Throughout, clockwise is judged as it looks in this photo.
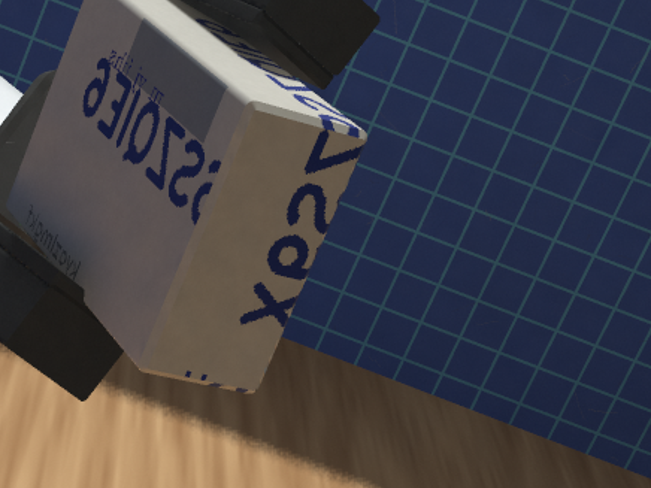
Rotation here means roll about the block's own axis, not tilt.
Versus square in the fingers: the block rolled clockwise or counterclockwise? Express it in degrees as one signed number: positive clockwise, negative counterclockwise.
-22
